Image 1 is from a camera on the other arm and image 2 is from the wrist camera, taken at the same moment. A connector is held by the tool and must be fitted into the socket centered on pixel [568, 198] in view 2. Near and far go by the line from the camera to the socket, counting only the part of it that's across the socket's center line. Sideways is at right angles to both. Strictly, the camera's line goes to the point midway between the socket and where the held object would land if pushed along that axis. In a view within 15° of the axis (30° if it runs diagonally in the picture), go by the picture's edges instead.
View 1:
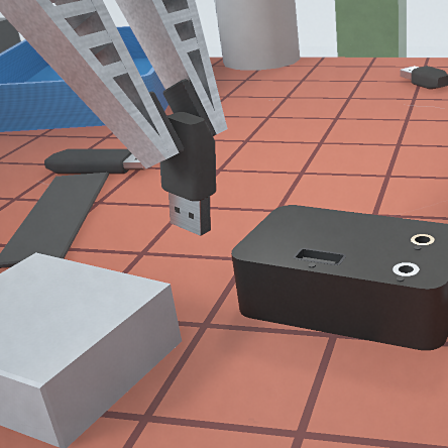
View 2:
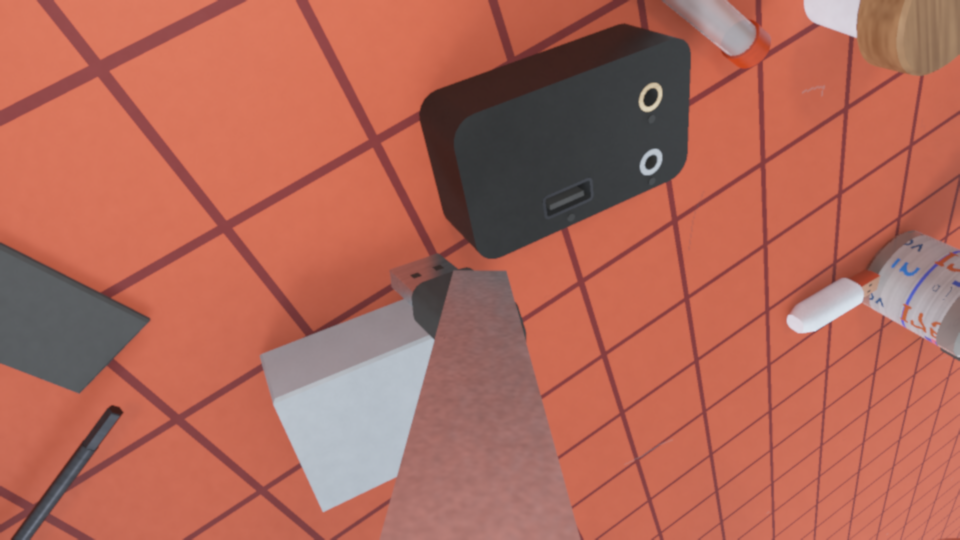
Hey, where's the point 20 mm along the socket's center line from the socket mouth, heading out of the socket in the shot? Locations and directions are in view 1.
[314, 189]

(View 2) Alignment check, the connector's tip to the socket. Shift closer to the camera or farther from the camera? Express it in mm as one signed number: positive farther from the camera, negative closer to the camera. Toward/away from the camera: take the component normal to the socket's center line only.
20.9

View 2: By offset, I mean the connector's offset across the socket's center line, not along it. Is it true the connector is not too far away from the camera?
Yes

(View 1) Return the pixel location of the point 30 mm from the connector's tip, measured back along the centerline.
[186, 130]

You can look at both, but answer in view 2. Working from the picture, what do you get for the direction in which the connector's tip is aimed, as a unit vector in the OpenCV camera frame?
[-0.55, -0.42, 0.72]

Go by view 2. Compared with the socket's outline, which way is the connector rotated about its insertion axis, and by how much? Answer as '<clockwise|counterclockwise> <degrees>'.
clockwise 10.8

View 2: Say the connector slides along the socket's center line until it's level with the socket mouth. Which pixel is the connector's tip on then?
[410, 263]

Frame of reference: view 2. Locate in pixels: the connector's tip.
[415, 269]

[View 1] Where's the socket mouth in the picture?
[319, 256]

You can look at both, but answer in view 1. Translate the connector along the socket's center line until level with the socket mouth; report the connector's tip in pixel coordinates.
[191, 235]

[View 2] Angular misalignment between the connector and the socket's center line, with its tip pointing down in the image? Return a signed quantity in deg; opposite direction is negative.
6.9

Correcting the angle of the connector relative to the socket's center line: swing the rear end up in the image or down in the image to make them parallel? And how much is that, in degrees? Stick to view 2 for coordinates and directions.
Down, 6.9°

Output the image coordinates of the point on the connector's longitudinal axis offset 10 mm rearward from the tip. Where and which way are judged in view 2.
[438, 289]

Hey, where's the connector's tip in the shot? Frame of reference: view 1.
[190, 227]

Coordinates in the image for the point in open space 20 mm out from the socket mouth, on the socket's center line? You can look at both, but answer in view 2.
[620, 235]
